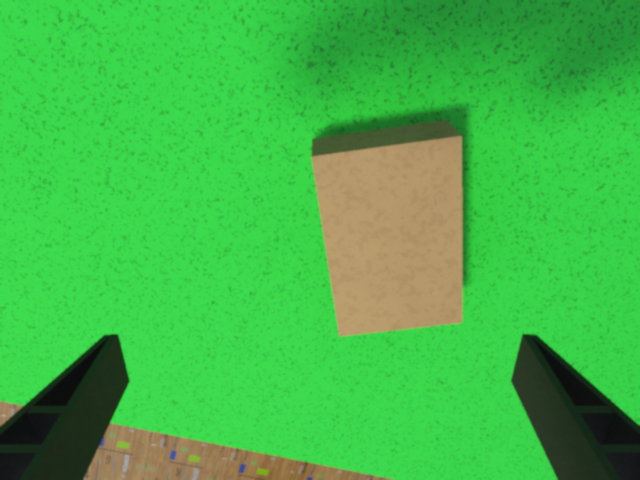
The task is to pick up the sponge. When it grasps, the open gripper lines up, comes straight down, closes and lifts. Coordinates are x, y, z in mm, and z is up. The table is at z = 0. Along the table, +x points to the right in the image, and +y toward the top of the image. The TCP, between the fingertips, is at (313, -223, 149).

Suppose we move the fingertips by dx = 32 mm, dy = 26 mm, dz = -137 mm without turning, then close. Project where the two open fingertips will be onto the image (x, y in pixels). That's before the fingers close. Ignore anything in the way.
(280, 127) and (489, 127)

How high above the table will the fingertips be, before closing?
12 mm

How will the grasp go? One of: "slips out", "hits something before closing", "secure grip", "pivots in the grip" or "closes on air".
slips out

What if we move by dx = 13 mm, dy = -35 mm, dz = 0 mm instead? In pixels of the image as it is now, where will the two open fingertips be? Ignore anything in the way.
(189, 448) and (537, 447)

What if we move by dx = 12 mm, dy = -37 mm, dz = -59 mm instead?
(223, 330) and (475, 330)
